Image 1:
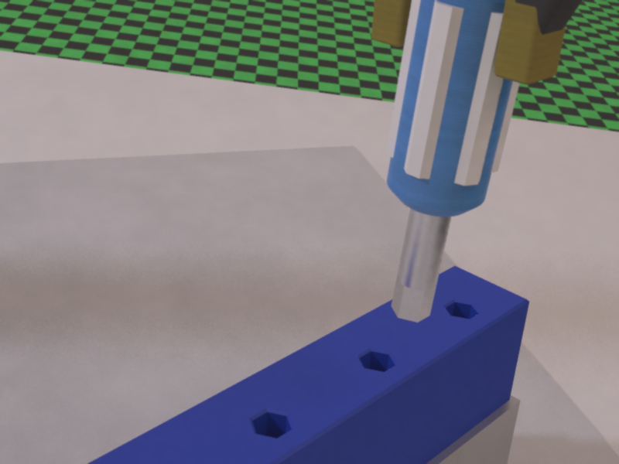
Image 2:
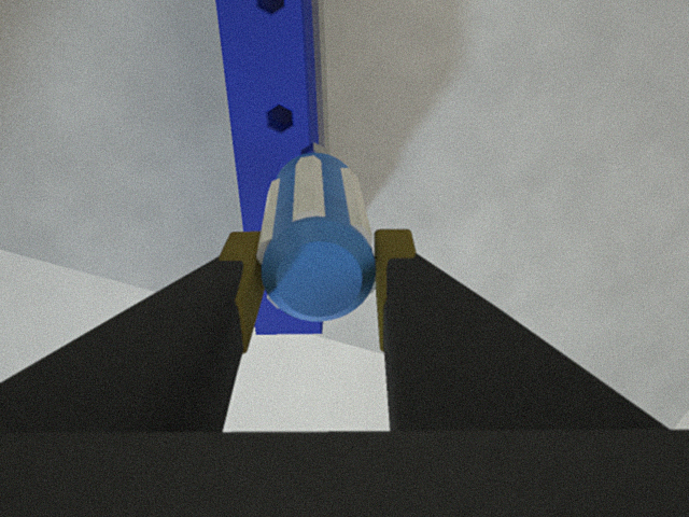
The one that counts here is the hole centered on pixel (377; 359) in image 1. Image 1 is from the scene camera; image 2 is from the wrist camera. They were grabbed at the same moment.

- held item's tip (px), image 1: (410, 312)
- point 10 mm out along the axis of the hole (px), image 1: (380, 329)
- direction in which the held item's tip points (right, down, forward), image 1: [-0.11, 0.86, 0.50]
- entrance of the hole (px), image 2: (280, 118)
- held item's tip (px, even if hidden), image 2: (314, 156)
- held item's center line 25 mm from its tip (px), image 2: (315, 181)
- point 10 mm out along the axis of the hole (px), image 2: (276, 125)
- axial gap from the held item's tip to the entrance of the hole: 24.8 mm
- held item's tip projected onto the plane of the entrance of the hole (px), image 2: (318, 136)
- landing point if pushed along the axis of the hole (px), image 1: (399, 393)

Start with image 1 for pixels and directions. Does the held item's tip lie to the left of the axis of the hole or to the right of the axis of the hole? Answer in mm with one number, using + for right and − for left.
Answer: 7.0

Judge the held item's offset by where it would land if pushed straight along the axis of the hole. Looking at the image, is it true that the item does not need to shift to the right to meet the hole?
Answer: Yes

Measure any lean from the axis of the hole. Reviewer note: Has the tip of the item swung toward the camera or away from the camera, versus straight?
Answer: The tip has swung 2° away from the camera.

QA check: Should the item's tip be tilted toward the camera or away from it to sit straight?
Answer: The tip should be tilted 2° toward the camera.

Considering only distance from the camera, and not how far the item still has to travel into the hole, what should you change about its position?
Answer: Move it farther from the camera

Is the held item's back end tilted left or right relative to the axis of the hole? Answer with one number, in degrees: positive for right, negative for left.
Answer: 4

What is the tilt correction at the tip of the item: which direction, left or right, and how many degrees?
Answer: Right, 4°

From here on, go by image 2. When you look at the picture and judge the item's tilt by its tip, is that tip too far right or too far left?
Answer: The tip is too far left.

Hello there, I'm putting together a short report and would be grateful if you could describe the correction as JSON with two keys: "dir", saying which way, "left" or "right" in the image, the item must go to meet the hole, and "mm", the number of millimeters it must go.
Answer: {"dir": "left", "mm": 13.7}
